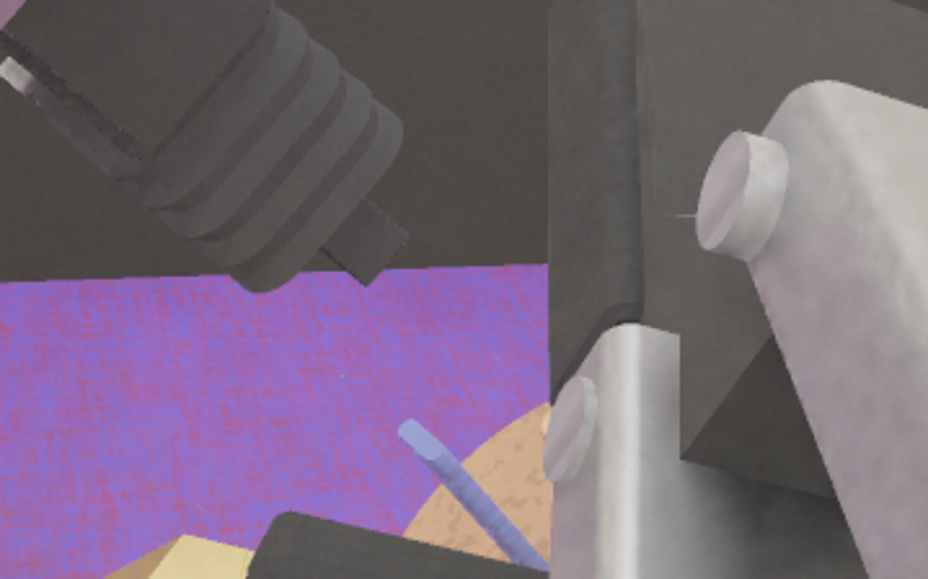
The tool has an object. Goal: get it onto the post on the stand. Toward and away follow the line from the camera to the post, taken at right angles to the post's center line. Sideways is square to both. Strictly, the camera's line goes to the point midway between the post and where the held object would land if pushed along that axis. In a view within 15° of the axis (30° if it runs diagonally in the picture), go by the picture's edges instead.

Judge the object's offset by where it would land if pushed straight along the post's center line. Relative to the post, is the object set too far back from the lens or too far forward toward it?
Too far back from the lens, 3.3 mm.
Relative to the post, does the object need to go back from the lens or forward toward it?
Forward toward the lens, 3.3 mm.
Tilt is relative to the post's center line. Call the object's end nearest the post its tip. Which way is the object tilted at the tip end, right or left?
Right
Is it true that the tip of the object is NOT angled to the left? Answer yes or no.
yes
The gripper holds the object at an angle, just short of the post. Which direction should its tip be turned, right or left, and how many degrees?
Left, 7 degrees
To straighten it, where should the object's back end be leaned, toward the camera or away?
It should be leaned away from the camera.
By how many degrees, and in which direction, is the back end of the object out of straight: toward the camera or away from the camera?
6°, toward the camera
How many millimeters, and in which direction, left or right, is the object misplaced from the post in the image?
10.4 mm, right
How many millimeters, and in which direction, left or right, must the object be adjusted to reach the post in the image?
10.4 mm, left
